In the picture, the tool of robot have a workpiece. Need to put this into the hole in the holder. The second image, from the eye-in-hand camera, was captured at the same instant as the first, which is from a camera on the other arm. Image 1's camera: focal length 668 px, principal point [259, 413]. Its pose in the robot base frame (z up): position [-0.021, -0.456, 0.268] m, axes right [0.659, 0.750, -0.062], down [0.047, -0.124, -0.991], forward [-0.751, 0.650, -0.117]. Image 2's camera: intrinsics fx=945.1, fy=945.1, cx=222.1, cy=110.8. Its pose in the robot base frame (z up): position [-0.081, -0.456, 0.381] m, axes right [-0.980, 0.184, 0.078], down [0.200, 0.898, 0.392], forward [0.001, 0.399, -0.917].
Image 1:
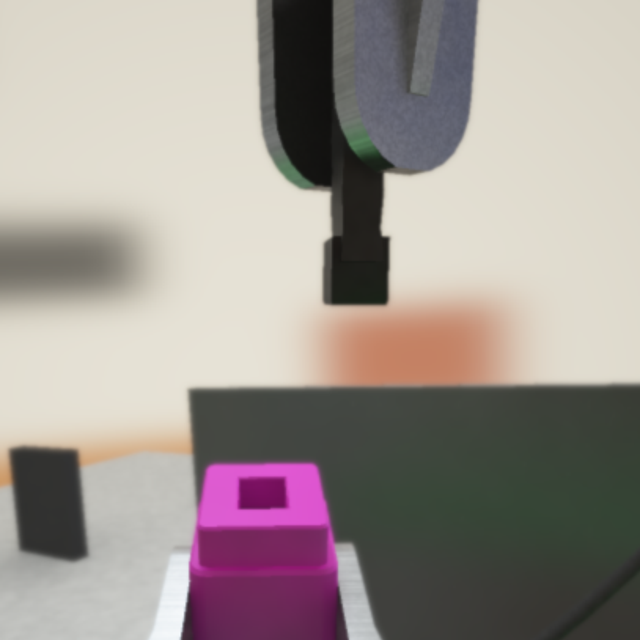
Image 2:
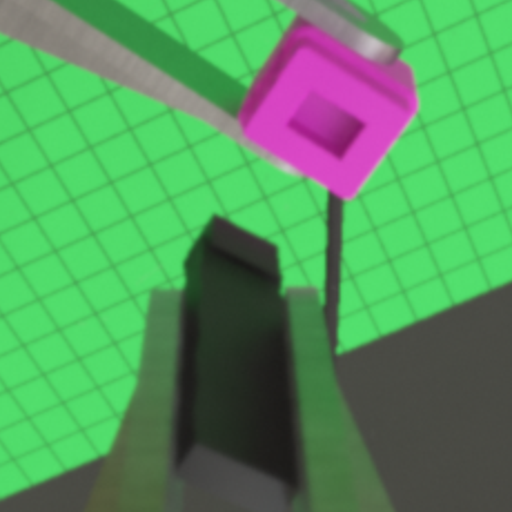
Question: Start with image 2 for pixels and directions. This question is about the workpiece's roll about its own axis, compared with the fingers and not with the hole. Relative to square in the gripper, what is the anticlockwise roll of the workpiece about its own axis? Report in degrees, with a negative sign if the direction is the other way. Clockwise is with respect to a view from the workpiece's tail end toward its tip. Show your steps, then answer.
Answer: Across its tip, its midline runs from [201, 231] to [263, 262]
Square in the fingers, that would run from [197, 247] to [268, 246]
So it's rolled about 31° clockwise
Answer: -31

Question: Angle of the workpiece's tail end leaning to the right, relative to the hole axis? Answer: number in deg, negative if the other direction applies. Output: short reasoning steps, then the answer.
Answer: Tip at [232, 246]
30 mm back along its center line: [235, 398]
If it were straight, that would be at [195, 375]
The difference has a component of 43.4 px to the right
At about 9.43 px/mm, that's 43.4 / 9.43 = 4.6 mm
Its tail end leans asin(4.6 / 30) = 9° that way, so its tip points to the left
Answer: 9

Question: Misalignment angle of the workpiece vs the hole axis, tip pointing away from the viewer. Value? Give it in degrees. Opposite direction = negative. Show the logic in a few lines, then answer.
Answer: Tip at [232, 246]
30 mm back along its center line: [235, 398]
If it were straight, that would be at [195, 375]
The difference has a component of 15.9 px away from the viewer
At about 7.94 px/mm, that's 15.9 / 7.94 = 2.0 mm
Its tail end leans asin(2.0 / 30) = 4° that way, so its tip points toward the viewer
Answer: -4

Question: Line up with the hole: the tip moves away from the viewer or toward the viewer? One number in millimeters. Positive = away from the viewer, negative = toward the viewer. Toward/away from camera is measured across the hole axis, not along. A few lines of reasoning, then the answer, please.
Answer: Image 2: tip at [232, 246], hole at [325, 125]
Image 1: tip at [353, 305], hole at [262, 492]
Let g be the gap along the axis, d the offset away from image 2's camera, and s the offset to the right in image 2
s ≈ -9.6 mm
In image 2 it looks 17.8 mm out along the axis: 0.33 g + 0.94 d + 0.09 s = 17.8
In image 1 it looks 24.0 mm out along the axis: 0.9 g + 0.16 d + 0.41 s = 24.0
Solving: g = 29.3 mm, d = 9.6 mm
Answer: -9.6
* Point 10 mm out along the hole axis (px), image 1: [261, 431]
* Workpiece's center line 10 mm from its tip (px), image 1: [354, 225]
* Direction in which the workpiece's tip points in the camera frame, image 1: [0.01, 0.98, 0.18]
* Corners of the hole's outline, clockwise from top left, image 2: [310, 89], [365, 124], [340, 160], [285, 125]
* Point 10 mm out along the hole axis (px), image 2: [322, 147]
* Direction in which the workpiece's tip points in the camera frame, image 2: [0.00, -0.41, 0.91]
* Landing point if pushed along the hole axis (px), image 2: [256, 165]
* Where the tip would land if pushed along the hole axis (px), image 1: [346, 508]
